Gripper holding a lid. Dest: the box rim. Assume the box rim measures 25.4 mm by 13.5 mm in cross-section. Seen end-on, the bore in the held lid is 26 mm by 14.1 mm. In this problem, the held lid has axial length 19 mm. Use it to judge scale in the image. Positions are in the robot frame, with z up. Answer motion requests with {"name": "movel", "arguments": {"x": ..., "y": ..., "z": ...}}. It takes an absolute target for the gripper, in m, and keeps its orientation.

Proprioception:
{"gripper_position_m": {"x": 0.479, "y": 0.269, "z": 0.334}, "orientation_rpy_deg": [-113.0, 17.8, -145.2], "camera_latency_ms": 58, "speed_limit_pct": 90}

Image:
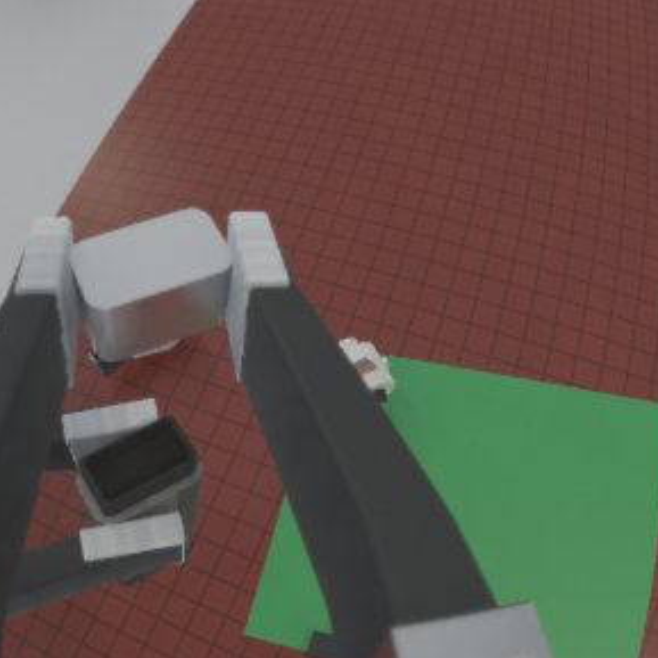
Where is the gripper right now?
{"x": 0.479, "y": 0.269, "z": 0.334}
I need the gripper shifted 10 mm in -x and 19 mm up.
{"name": "movel", "arguments": {"x": 0.469, "y": 0.269, "z": 0.353}}
